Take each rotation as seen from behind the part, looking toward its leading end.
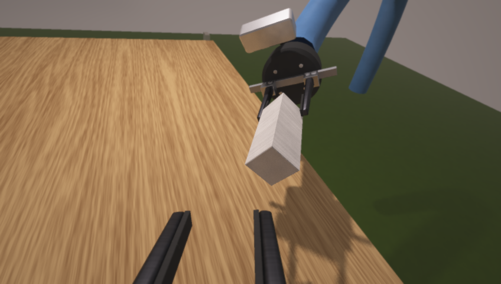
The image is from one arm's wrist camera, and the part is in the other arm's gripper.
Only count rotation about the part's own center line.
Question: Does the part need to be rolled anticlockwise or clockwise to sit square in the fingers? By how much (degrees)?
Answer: Anticlockwise, 29.3°
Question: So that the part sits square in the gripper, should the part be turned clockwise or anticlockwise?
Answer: Anticlockwise
